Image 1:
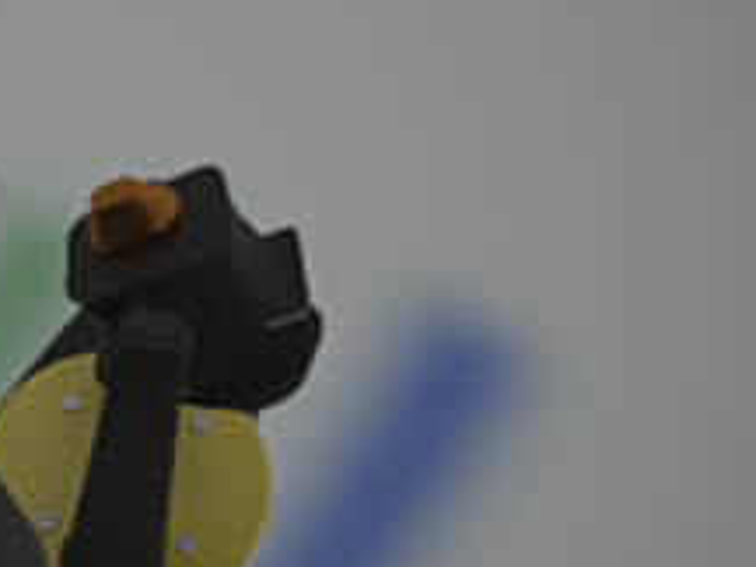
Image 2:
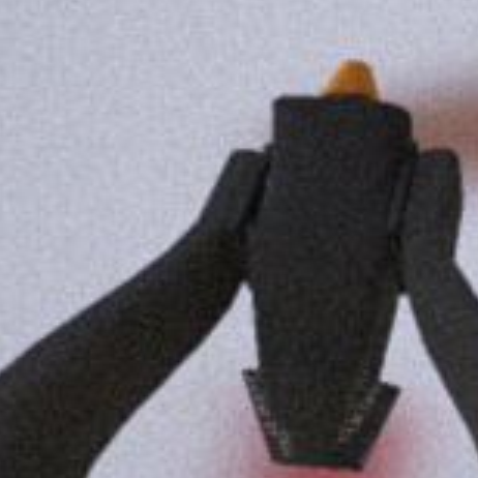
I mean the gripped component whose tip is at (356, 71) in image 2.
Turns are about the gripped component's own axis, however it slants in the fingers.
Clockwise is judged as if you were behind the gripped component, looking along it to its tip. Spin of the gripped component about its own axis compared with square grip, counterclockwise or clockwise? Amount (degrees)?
Clockwise, 8.7°
